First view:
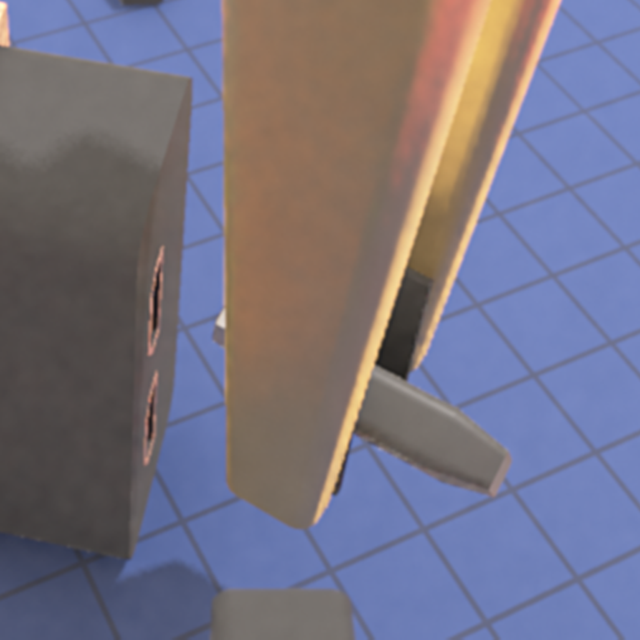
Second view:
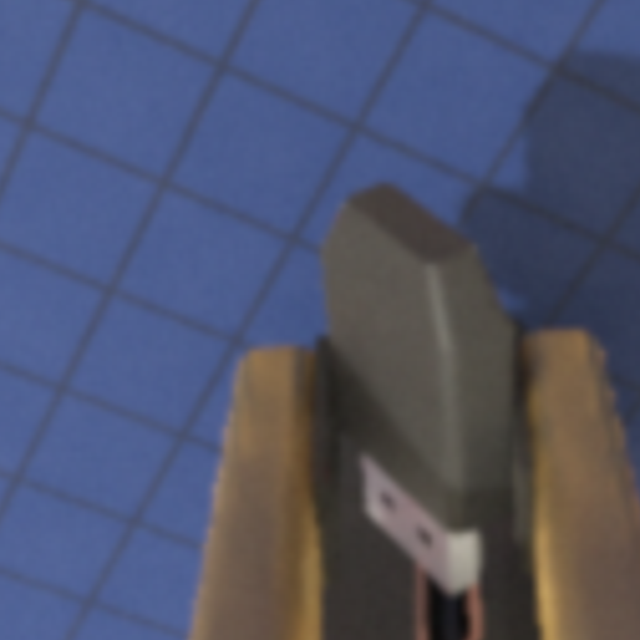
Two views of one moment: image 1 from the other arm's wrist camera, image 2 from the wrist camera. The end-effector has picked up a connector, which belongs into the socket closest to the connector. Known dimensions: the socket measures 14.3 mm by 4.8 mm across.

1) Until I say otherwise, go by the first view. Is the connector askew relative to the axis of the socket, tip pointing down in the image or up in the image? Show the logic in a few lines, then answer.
Tip at (229, 330)
30 mm back along its center line: (463, 454)
If it were straight, that would be at (486, 379)
The difference has a component of 76.8 px down in the image
At about 9.04 px/mm, that's 76.8 / 9.04 = 8.5 mm
Its rear end leans asin(8.5 / 30) = 16° that way, so its tip points up in the image
So: Up
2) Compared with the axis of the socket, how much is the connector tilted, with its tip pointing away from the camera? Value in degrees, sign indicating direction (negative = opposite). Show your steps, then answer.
If it were straight, the connector would be seen about 87° from end-on
It's seen about 74° from end-on
Its rear end leans 87 - 74 = 13° closer to the camera, so its tip points farther from the camera
So: 13
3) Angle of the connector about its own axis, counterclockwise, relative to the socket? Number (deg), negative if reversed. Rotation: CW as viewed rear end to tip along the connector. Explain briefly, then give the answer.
Across its tip, its midline runs from (220, 347) to (238, 313)
Matched to the socket, that would run from (219, 342) to (239, 317)
So it's rolled about 32° counterclockwise
So: 32
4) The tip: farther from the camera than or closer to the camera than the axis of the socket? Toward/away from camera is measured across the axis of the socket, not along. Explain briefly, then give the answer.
The first view: tip at (229, 330), socket at (155, 307)
The second view: tip at (429, 544), socket at (447, 608)
Let g be the gap along the axis, d the offset away from the first view's camera, and s the offset downward in the first view
s ≈ 0.9 mm
In the first view it looks 9.1 mm out along the axis: 0.99 g + 0.11 d = 9.1
In the second view it looks 5.9 mm out along the axis: 0.77 g + 0.61 d + 0.21 s = 5.9
Solving: g = 9.5 mm, d = -2.6 mm
So: Closer
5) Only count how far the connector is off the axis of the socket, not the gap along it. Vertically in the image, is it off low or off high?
Low
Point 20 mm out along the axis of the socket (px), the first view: (319, 339)
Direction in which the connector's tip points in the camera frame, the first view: [-0.83, -0.40, 0.38]
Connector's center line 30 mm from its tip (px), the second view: (411, 268)
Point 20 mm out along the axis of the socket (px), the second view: (357, 461)
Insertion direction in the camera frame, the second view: [0.42, 0.69, 0.59]
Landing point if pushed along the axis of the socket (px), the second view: (469, 611)
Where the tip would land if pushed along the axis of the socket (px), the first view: (151, 315)
